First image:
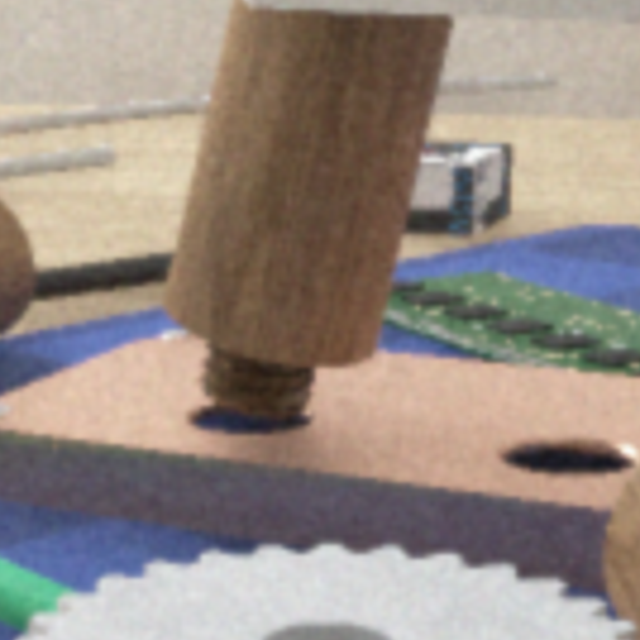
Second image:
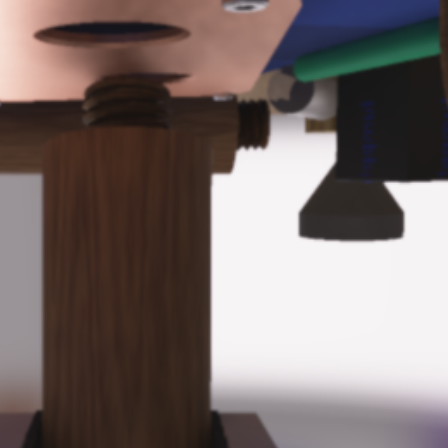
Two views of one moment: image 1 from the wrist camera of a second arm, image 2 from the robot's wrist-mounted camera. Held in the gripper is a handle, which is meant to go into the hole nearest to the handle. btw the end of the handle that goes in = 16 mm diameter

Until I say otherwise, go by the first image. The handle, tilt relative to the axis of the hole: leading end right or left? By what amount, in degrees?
Left, 13°

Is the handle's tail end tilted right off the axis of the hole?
Yes

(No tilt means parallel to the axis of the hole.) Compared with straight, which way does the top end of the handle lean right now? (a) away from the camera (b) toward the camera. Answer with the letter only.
b

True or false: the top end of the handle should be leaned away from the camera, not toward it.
True

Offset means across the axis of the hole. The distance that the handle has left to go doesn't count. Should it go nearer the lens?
Yes

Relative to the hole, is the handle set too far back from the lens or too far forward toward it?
Too far back from the lens, 3.7 mm.
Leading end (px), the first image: (253, 396)
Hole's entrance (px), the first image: (250, 417)
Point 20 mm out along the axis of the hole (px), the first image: (248, 273)
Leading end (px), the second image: (127, 91)
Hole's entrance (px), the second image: (146, 79)
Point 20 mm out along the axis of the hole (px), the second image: (147, 194)
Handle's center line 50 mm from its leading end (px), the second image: (126, 377)
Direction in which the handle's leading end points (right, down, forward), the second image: [0.00, -0.99, 0.12]
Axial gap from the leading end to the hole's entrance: 0.0020 m
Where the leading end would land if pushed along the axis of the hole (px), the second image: (127, 80)
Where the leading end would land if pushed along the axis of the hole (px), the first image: (253, 410)

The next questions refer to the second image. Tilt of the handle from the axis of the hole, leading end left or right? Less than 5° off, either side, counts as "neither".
neither
